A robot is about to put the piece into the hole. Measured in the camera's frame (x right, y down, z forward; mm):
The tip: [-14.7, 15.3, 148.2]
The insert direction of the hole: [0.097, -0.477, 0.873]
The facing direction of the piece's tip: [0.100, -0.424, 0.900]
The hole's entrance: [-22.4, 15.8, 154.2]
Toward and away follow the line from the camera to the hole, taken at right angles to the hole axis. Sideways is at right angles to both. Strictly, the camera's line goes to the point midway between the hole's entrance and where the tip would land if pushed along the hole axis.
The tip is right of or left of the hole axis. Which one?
Right
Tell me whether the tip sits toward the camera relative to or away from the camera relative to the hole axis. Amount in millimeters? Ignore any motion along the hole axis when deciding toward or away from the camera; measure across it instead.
Toward, 5.9 mm
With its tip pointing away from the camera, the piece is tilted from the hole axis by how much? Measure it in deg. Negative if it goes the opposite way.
3
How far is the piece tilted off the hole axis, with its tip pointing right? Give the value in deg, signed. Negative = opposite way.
1
